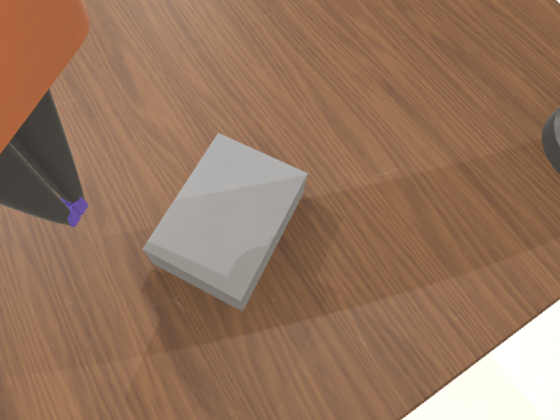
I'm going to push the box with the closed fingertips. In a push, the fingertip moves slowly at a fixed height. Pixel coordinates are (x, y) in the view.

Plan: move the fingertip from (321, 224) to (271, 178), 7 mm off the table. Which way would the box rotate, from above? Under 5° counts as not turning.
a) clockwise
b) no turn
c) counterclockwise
c
